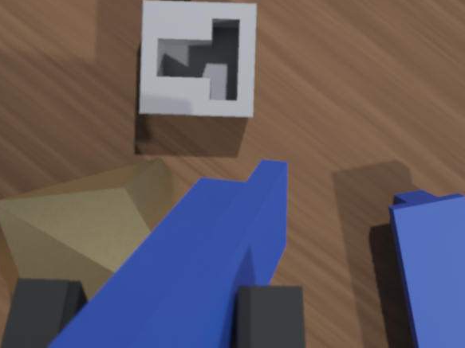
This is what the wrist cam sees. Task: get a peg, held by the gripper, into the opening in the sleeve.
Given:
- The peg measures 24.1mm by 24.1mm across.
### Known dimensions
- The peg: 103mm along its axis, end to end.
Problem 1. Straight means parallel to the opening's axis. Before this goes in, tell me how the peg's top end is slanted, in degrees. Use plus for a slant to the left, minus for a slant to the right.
+17°

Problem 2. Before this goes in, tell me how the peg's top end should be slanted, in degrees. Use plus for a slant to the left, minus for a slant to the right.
-17°

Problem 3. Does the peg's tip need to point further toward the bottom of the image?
Yes

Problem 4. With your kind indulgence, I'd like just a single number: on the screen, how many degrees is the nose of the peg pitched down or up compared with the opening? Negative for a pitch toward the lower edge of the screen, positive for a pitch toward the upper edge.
+14°

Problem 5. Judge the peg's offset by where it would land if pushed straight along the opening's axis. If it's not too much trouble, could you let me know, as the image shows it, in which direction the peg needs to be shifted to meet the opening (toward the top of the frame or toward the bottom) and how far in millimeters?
Toward the top of the frame, 40.0 mm

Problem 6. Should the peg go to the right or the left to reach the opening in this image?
The left
